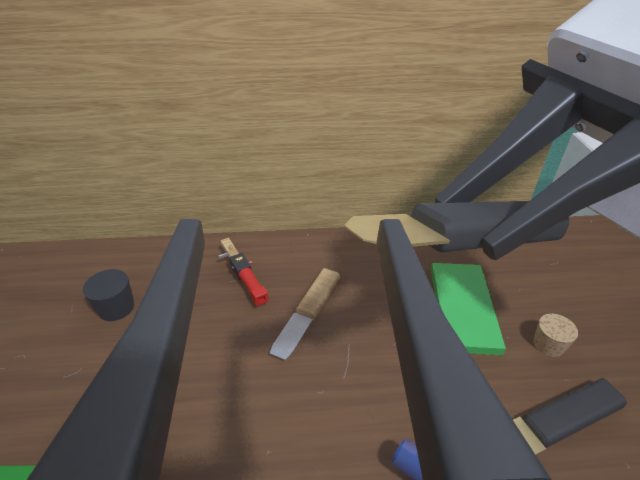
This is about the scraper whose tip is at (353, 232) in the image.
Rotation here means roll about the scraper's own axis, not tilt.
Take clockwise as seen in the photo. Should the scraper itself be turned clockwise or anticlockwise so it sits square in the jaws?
Clockwise
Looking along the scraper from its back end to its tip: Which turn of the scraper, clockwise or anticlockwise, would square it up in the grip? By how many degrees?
11° anticlockwise
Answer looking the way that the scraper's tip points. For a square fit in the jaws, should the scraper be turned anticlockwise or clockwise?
Anticlockwise
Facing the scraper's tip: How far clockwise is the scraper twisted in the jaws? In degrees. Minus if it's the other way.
-11
